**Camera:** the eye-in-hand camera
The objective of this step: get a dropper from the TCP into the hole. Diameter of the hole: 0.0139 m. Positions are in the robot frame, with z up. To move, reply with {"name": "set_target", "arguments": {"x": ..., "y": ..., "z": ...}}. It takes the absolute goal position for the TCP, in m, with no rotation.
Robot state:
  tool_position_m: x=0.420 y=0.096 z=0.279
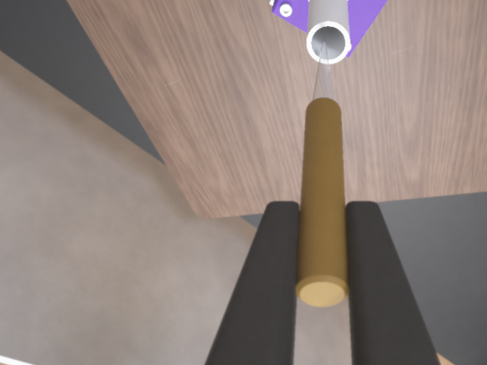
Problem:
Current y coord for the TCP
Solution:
0.096 m
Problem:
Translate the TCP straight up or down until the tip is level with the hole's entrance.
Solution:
{"name": "set_target", "arguments": {"x": 0.420, "y": 0.096, "z": 0.279}}
